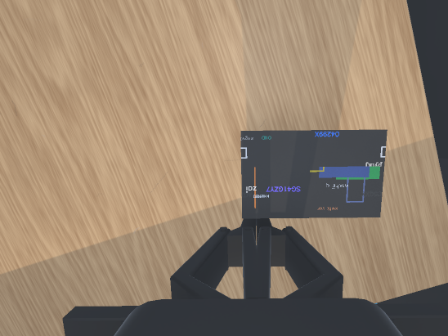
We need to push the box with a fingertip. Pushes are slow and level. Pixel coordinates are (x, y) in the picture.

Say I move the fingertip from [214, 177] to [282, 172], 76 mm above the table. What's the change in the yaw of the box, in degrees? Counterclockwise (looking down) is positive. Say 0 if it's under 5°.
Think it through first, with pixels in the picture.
In the picture, it goes mostly right.
The center of mass is at [297, 166]. Projected to the push's height, it's at [305, 170].
The push's line passes through the center of mass.
Pushing right, through the center of mass, slides it with almost no turn.
Answer: 0
